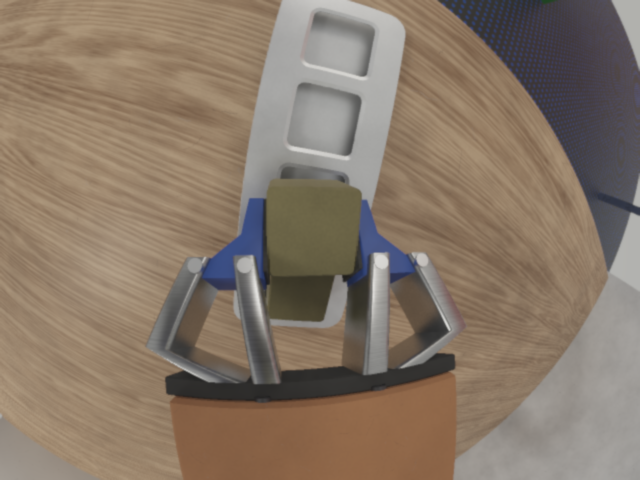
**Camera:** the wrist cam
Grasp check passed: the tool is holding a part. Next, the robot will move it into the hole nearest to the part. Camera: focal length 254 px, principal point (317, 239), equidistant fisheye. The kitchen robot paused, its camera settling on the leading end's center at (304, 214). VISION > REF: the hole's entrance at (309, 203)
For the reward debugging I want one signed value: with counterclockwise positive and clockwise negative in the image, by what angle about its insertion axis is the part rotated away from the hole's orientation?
8°
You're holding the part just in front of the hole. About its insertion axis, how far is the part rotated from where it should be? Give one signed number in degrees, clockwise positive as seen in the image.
-8°
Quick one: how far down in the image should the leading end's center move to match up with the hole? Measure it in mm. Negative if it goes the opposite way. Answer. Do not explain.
-1
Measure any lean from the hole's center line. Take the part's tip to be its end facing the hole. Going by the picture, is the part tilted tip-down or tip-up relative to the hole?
tip-down
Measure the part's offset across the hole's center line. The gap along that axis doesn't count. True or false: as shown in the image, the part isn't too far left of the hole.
False
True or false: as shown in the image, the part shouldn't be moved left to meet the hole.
True
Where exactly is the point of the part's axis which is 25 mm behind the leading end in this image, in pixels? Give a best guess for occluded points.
(313, 232)
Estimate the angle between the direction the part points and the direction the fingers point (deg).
51°
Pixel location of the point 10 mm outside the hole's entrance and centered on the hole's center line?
(312, 208)
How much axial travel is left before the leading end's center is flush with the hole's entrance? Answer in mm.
Hard to tell when looking along the axis: about 9 to 22 mm. A side view would settle it.
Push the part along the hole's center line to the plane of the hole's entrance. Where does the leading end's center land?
(300, 204)
